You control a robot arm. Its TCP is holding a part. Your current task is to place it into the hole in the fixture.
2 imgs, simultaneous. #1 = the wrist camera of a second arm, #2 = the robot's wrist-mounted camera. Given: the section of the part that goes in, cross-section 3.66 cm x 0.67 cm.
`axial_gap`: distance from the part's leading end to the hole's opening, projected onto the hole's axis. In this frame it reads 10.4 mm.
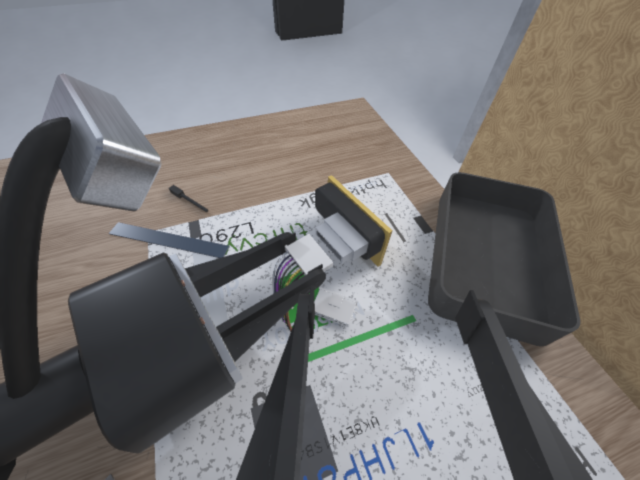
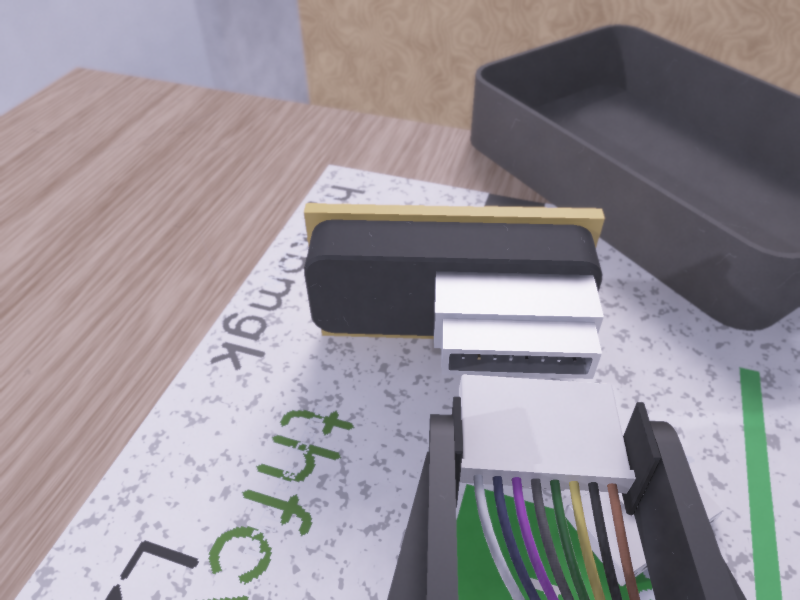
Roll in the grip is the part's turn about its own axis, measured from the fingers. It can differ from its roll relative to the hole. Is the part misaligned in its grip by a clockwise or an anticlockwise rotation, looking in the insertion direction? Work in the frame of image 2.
Clockwise
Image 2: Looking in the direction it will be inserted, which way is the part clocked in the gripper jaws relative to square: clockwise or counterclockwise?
Clockwise
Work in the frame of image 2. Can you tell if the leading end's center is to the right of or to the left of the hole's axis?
right
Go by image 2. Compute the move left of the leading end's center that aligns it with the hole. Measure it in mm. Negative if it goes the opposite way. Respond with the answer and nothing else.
3
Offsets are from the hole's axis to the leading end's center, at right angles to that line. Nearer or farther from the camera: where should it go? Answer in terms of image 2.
farther
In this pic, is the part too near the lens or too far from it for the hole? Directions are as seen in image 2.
Too near
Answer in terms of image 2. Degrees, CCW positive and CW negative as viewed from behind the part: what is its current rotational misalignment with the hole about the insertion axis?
-3°
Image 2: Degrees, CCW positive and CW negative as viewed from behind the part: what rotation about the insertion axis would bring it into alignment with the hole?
3°
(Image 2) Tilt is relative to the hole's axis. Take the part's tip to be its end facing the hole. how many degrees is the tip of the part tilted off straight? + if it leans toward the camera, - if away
+3°
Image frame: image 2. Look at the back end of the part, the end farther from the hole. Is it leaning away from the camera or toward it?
Away
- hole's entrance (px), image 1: [328, 245]
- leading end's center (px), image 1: [320, 249]
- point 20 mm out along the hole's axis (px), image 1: [310, 255]
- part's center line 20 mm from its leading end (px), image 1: [301, 261]
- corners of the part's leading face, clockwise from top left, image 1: [308, 233], [333, 262], [333, 266], [309, 237]
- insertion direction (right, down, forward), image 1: [0.81, -0.46, 0.37]
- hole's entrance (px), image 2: [519, 364]
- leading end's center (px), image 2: [534, 386]
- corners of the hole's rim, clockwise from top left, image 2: [449, 353], [593, 357], [587, 374], [448, 370]
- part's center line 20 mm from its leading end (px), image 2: [542, 460]
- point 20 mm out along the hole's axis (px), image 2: [526, 429]
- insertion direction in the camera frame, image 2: [0.05, -0.71, 0.70]
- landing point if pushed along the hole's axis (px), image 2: [530, 353]
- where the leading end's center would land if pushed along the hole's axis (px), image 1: [330, 244]
